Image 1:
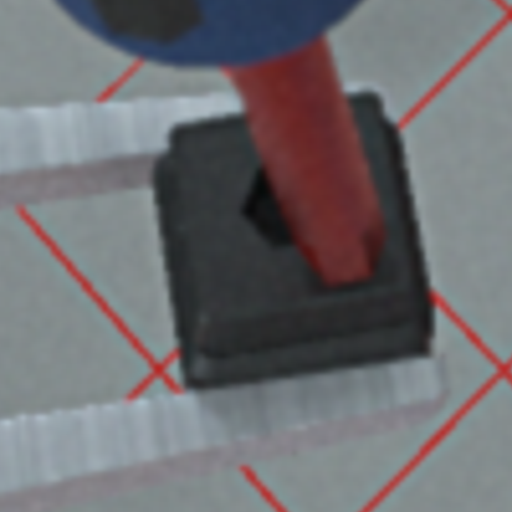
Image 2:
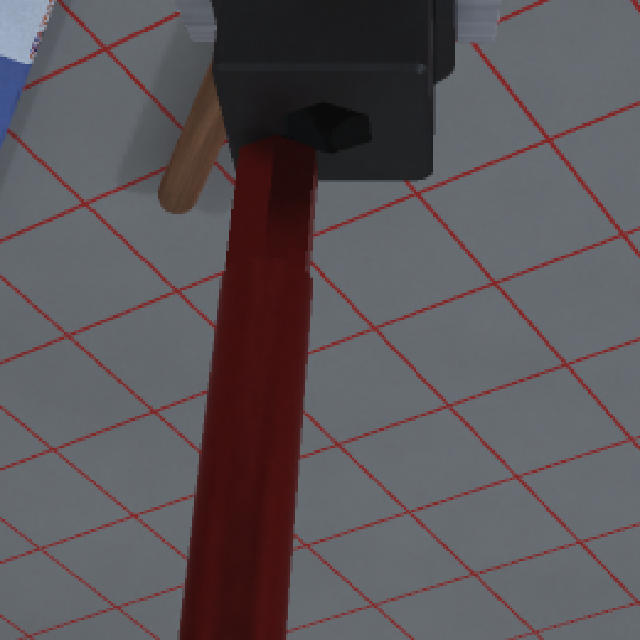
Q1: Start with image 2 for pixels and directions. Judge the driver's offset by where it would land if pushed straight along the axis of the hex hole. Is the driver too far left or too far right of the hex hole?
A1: left

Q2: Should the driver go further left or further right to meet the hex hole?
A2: right

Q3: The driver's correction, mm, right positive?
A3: 3.1 mm

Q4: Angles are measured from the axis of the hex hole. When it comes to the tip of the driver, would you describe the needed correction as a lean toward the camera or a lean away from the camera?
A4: Toward

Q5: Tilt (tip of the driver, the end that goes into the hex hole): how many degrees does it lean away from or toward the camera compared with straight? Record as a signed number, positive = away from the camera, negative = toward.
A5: 5°

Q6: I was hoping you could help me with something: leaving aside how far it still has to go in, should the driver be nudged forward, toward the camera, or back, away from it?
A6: forward
